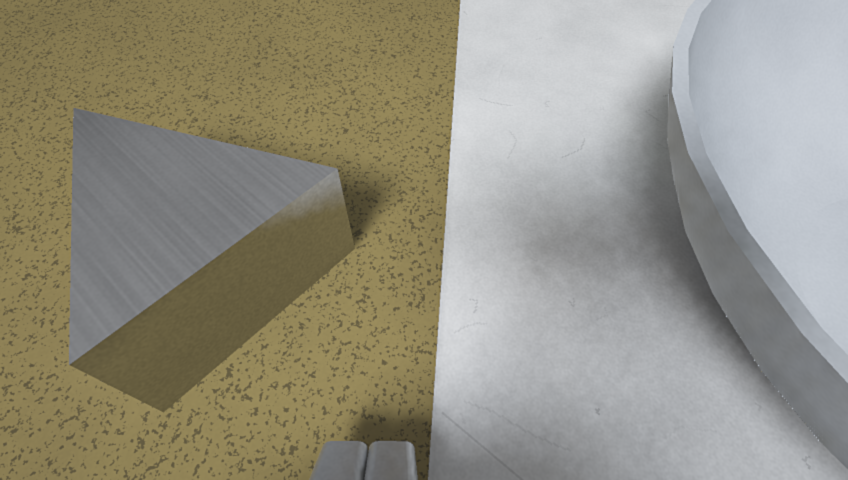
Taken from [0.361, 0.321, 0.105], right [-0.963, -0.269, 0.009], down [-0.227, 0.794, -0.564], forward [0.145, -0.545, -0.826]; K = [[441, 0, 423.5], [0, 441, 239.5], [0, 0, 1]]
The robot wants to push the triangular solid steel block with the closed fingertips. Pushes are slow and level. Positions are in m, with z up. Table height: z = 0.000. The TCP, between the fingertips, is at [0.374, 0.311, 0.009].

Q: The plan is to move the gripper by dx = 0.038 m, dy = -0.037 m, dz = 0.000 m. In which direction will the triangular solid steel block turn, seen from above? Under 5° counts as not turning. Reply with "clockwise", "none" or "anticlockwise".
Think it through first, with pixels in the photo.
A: The push goes from [368, 460] to [276, 261].
In the photo, it goes mostly up.
The center of mass is at [196, 239]. Projected to the push's height, it's at [208, 255].
The push's line passes right of the center of mass.
Pushing up, right of the center of mass, turns it counterclockwise.
Answer: anticlockwise
